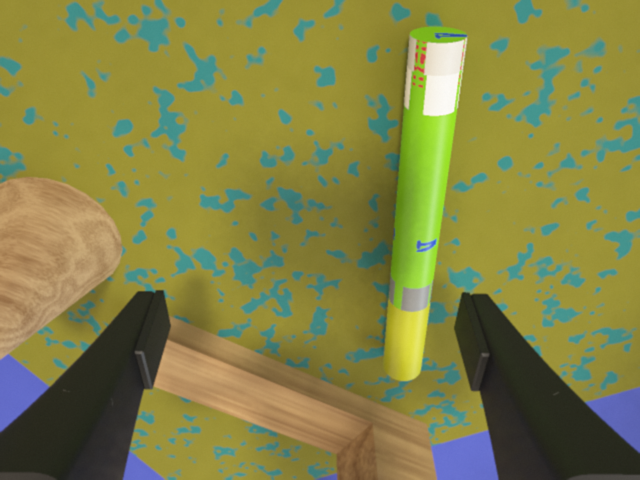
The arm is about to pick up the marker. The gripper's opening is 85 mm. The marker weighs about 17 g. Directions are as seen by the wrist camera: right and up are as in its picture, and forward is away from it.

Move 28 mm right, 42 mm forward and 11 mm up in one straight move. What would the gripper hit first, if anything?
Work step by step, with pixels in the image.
Path of the gripper's tip: (313, 308) to (390, 265)
Height above the table: 49 mm to 9 mm
Nothing is in the way.
Answer: Nothing
